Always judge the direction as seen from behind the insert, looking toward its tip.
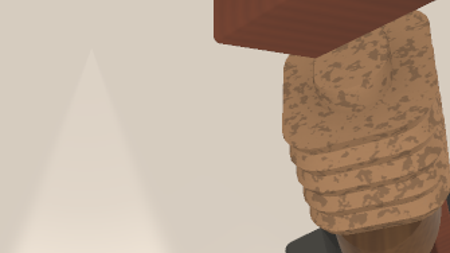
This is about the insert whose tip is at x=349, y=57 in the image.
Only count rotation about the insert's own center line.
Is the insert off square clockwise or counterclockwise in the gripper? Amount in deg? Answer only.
22.5 degrees counterclockwise

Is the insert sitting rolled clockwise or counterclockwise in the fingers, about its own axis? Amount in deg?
22.5 degrees counterclockwise
